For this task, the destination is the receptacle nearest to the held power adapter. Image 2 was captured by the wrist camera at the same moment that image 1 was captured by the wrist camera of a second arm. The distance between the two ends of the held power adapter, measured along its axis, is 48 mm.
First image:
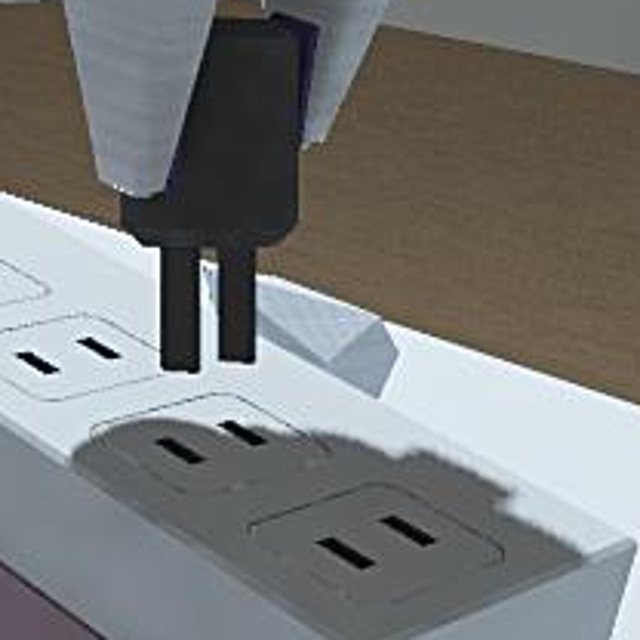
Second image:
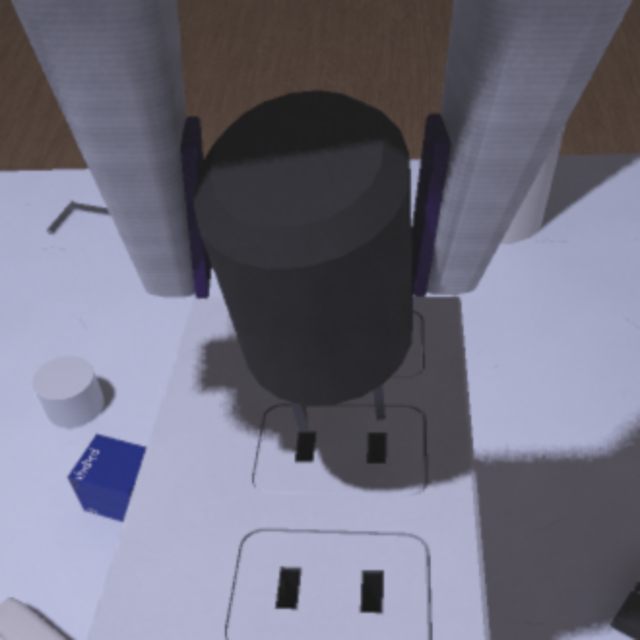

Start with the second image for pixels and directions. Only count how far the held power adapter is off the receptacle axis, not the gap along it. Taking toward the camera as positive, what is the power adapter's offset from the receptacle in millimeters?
2.8 mm
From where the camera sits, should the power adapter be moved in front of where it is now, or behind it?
behind
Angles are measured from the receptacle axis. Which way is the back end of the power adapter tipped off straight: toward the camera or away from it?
The back end is tipped toward the camera.
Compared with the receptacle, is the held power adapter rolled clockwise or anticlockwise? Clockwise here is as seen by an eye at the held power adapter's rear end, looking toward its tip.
Anticlockwise
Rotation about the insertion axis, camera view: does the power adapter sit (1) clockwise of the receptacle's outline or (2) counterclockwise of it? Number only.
2
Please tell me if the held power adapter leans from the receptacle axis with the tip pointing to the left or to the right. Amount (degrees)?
6° right
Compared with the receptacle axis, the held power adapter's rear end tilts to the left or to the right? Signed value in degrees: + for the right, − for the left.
-6
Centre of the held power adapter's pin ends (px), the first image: (209, 367)
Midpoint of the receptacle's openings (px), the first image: (211, 441)
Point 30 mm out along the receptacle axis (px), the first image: (246, 246)
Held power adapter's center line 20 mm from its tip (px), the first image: (208, 226)
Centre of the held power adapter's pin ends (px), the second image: (340, 410)
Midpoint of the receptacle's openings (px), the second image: (341, 447)
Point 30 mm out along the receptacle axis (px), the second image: (341, 292)
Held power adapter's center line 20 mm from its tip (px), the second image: (326, 330)
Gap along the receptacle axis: 10.6 mm
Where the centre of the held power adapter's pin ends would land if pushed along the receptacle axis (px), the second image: (340, 457)
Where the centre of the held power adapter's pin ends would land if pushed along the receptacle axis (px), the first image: (198, 433)
